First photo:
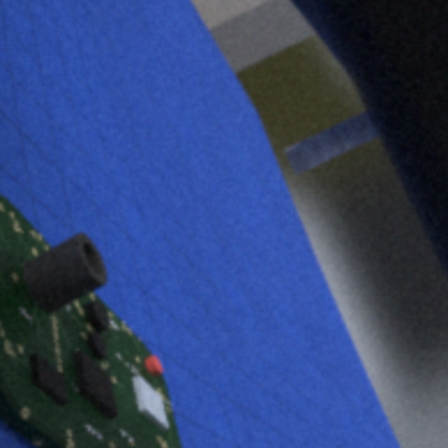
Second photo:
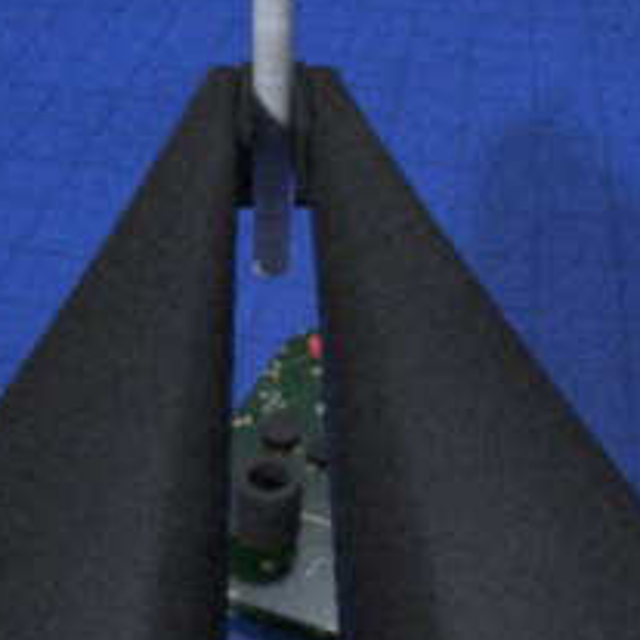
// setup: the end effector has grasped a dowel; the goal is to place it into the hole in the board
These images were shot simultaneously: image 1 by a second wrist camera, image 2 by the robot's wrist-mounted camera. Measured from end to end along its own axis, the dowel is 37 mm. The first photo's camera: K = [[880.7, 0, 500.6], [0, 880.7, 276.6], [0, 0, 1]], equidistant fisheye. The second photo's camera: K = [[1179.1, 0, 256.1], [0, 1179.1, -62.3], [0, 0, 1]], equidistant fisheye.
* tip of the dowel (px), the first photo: [291, 162]
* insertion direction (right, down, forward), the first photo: [-0.90, 0.44, -0.09]
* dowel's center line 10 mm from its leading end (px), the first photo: [349, 134]

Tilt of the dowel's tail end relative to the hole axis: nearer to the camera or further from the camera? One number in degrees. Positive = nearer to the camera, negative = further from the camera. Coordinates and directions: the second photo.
0.0

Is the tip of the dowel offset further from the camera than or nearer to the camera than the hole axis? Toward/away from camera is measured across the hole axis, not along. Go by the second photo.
further

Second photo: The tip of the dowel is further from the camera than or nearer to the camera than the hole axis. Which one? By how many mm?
1.8 mm further
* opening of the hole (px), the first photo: [92, 258]
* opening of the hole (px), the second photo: [268, 476]
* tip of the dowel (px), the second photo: [271, 266]
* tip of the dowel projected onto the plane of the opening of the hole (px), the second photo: [269, 467]
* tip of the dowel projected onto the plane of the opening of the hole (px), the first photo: [97, 261]
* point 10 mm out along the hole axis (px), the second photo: [269, 425]
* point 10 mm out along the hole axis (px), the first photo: [146, 230]
